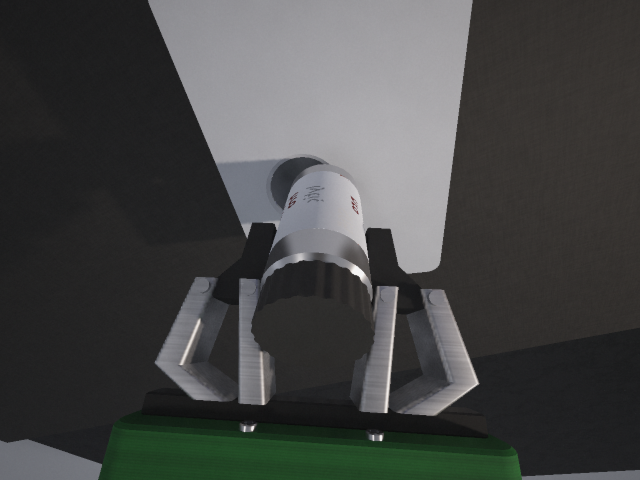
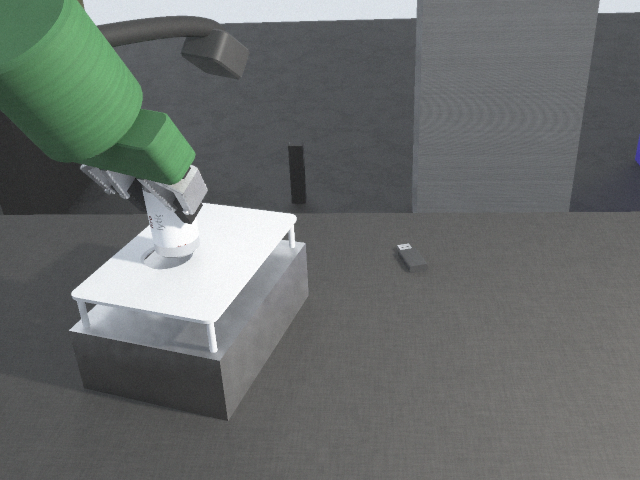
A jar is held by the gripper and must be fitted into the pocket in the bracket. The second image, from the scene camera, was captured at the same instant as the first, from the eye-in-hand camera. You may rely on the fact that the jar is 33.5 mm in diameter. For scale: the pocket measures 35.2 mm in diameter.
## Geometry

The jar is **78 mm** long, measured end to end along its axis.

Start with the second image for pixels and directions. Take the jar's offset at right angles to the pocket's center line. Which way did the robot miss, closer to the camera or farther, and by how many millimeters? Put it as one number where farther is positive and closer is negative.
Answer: -6.4 mm
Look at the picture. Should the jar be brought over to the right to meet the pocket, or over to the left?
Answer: left
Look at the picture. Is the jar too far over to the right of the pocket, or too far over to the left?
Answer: right
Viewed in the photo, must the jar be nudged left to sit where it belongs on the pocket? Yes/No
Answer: Yes
